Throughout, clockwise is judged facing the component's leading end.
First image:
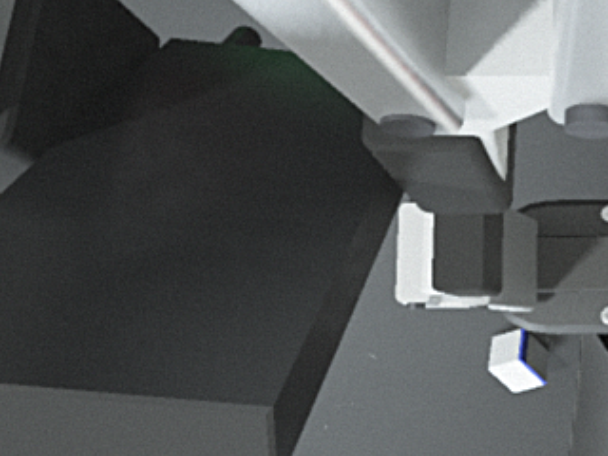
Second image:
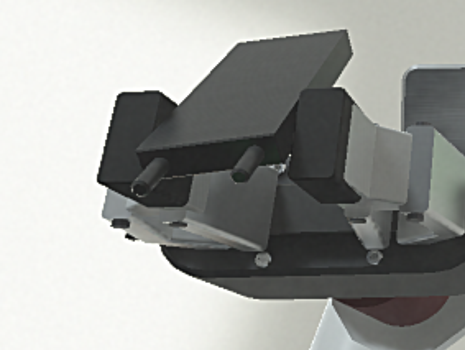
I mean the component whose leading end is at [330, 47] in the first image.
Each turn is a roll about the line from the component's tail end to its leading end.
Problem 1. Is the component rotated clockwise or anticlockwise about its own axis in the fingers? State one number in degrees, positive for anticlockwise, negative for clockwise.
7
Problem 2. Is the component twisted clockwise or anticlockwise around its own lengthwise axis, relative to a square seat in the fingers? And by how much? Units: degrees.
7° anticlockwise
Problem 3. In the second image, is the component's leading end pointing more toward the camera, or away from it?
toward
